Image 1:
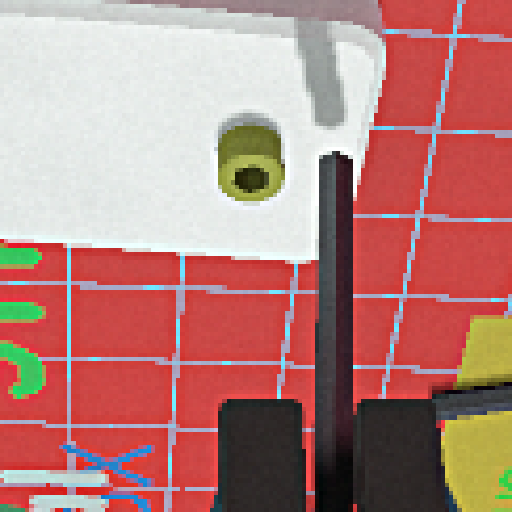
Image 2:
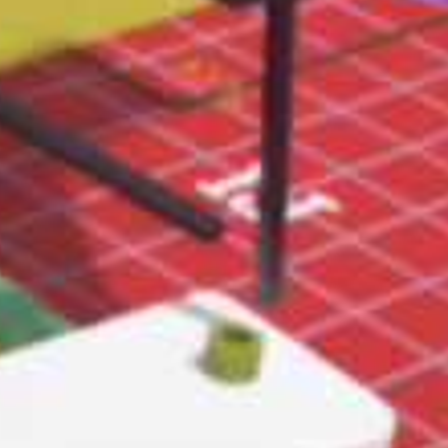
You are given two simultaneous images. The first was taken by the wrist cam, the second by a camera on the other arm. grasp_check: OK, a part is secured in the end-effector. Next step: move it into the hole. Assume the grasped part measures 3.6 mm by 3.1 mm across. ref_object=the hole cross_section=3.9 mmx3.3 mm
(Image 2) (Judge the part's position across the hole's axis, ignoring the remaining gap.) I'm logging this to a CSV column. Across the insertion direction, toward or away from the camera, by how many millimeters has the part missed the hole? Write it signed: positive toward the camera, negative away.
-7.9
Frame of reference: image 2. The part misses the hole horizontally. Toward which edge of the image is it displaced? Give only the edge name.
right
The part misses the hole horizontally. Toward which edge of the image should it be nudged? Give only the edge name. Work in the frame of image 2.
left
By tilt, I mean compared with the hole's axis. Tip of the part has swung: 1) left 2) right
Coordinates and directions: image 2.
2
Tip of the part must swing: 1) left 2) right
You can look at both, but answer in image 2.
1
